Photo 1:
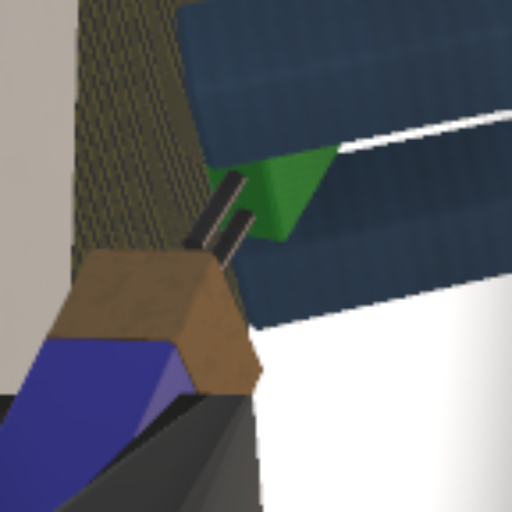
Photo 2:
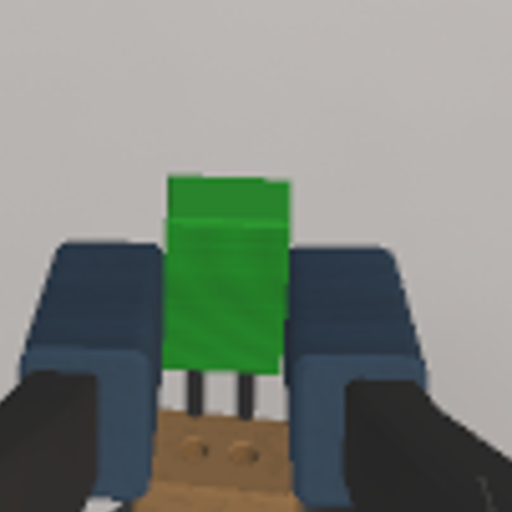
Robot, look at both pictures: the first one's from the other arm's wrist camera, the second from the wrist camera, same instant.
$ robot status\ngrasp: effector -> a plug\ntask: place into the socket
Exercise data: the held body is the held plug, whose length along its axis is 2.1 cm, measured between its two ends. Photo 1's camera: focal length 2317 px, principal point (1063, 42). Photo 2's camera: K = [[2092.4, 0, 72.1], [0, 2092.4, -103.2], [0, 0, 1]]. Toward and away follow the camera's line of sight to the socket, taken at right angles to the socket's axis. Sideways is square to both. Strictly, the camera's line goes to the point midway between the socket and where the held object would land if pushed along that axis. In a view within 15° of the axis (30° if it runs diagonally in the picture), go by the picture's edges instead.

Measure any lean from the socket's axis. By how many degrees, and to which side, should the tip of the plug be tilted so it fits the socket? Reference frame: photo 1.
6.1° to the right
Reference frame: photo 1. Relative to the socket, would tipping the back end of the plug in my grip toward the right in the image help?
No
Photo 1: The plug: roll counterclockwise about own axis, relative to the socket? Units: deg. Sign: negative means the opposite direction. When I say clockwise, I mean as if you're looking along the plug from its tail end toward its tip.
6.1
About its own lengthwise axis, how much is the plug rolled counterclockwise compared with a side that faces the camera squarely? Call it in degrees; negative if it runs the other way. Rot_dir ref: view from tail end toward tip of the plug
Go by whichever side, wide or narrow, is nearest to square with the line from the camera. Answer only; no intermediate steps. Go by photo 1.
-29.9
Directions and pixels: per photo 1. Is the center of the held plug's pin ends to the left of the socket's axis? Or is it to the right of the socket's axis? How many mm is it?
0 mm
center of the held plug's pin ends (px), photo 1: (198, 265)
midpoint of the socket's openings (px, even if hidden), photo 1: (179, 308)
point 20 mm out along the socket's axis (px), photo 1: (279, 88)
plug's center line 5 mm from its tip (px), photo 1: (232, 210)
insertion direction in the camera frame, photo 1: [-0.06, 0.67, -0.74]
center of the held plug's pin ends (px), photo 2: (219, 411)
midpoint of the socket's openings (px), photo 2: (219, 450)
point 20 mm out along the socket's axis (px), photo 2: (220, 228)
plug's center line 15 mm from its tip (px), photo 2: (226, 260)
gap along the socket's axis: 4 mm
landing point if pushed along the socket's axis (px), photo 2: (219, 449)
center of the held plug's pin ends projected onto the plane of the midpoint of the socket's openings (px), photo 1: (178, 308)
